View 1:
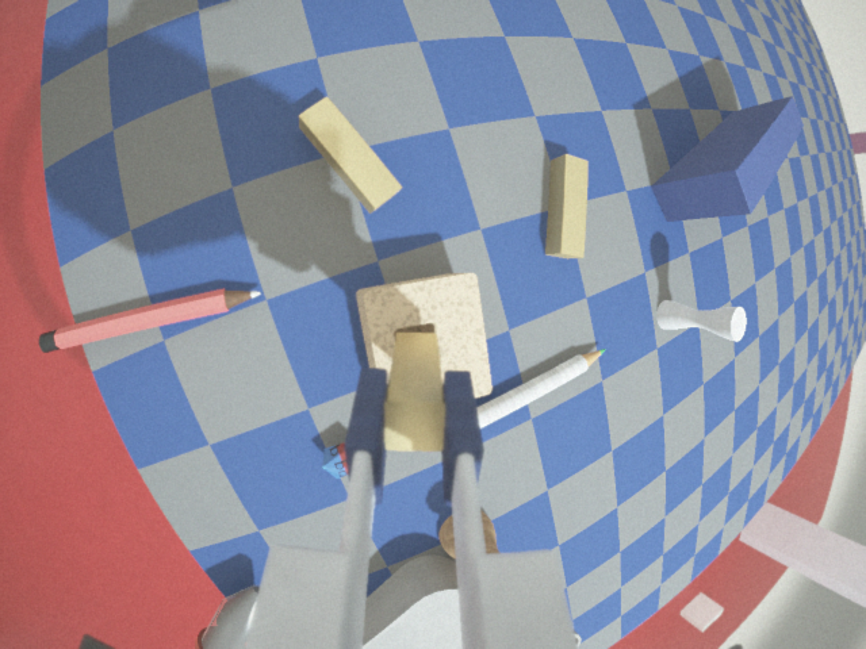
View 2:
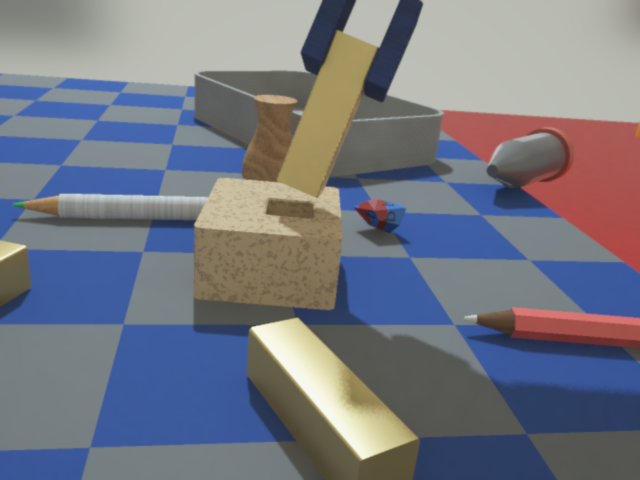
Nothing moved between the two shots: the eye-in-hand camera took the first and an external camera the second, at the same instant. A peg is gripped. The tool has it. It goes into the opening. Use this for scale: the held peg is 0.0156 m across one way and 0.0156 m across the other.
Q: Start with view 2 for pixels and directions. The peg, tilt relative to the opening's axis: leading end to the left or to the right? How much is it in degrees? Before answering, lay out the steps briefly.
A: Leading end at (299, 187)
50 mm back along its center line: (354, 52)
If it were straight, that would be at (312, 41)
The difference has a component of 44.3 px to the right
At about 3.0 px/mm, that's 44.3 / 3.0 = 14.8 mm
Its back end leans asin(14.8 / 50) = 17° that way, so its leading end points to the left
=> Left, 17°

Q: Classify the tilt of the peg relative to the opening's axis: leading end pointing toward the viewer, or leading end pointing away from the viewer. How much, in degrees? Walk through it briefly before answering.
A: If it were straight, the peg would be seen about 72° from end-on
It's seen about 81° from end-on
Its back end leans 81 - 72 = 9° away from the viewer, so its leading end points toward the viewer
=> Toward, 9°

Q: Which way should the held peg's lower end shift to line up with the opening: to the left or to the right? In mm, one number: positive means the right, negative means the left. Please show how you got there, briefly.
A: Leading end at (299, 187), opening at (290, 207)
Gap along the axis ≈ 8.1 mm
Pushed straight in, it lands at (298, 208)
Its miss has a component of 7.8 px to the right
Scale that way ≈ 2.76 px/mm
Offset = 7.8 / 2.76 = 2.8 mm
=> -2.8

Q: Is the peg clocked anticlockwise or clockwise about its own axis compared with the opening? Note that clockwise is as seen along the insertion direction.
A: Clockwise
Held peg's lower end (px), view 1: (416, 351)
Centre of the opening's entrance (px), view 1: (417, 346)
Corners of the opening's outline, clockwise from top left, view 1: (394, 330), (434, 322), (440, 361), (401, 370)
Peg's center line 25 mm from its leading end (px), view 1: (415, 380)
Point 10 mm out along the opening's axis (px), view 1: (424, 350)
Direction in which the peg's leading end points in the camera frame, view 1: [-0.04, -0.30, 0.95]
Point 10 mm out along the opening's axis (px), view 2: (292, 181)
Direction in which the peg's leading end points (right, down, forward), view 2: [-0.38, 0.90, 0.22]
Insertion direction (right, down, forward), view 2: [-0.09, 0.92, 0.39]
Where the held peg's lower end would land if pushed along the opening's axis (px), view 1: (411, 348)
